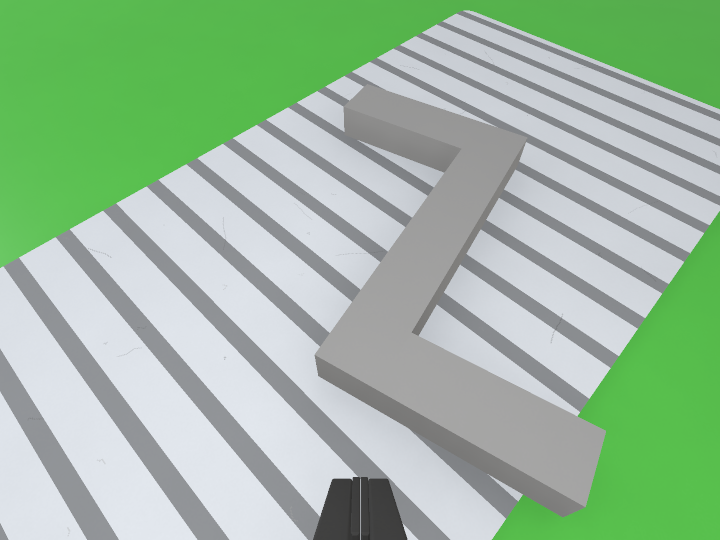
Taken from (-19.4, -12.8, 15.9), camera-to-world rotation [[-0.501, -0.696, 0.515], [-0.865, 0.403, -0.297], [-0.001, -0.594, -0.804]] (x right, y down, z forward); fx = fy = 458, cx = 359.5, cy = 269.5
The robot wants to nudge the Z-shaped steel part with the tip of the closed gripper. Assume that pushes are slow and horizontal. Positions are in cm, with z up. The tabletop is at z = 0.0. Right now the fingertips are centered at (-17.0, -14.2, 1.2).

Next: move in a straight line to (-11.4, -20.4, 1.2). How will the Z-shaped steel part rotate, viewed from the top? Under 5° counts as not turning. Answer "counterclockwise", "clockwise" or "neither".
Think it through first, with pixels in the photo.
The push goes from (360, 493) to (424, 272).
In the photo, it goes mostly up.
The center of mass is at (437, 240). Projected to the push's height, it's at (438, 234).
The push's line passes through the center of mass.
Pushing up, through the center of mass, slides it with almost no turn.
Answer: neither

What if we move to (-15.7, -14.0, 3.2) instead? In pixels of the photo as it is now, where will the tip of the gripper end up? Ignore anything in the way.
(329, 438)
